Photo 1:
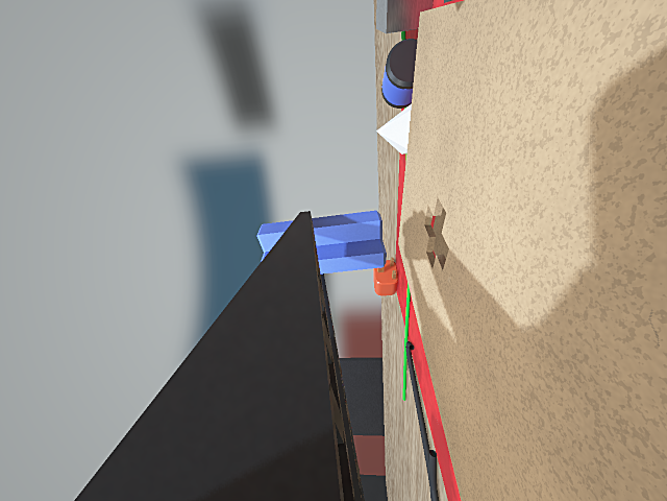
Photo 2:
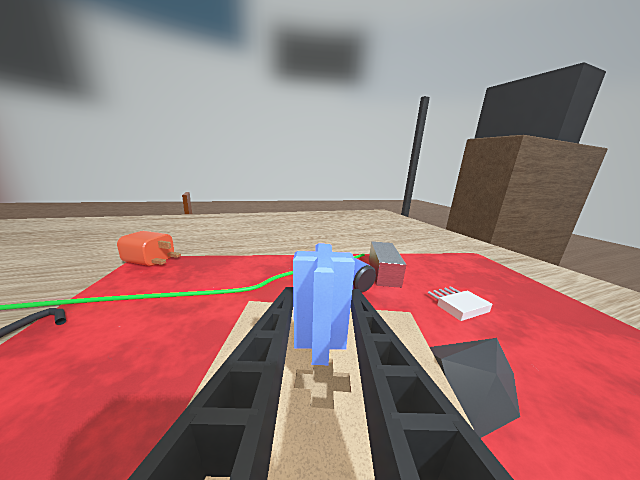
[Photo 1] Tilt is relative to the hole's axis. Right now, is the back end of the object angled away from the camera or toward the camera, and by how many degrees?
Toward the camera, 2 degrees
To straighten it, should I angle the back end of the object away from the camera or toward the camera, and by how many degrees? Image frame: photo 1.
Away from the camera, 2 degrees
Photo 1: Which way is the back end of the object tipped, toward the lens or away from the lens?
Toward the lens
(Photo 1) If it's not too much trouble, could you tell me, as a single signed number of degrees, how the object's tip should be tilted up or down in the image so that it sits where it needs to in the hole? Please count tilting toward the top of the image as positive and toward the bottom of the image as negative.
-3°
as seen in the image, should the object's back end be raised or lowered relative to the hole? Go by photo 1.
it should be raised.
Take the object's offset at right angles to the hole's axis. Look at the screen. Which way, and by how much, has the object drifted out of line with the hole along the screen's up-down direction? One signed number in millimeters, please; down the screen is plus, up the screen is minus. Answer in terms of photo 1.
+0.7 mm
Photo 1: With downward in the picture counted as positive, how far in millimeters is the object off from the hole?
+0.7 mm
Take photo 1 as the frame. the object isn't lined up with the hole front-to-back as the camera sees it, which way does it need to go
forward, toward the camera
